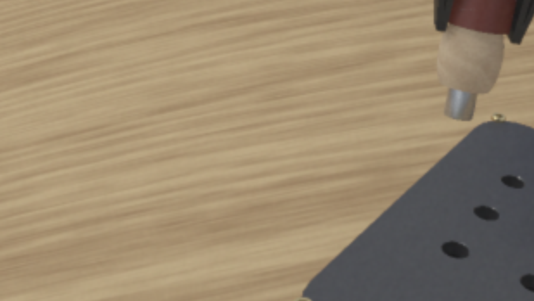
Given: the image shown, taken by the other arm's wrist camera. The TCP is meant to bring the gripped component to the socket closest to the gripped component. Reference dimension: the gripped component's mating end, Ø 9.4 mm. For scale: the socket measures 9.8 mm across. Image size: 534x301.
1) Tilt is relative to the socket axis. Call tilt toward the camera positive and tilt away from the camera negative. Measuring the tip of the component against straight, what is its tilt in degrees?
+11°

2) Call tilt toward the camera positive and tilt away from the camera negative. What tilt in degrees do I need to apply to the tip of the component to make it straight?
-11°

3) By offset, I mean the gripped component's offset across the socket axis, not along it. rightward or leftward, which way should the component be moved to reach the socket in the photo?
rightward

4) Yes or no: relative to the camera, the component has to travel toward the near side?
Yes

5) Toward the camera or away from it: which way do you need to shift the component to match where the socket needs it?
Toward

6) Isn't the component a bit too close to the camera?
No
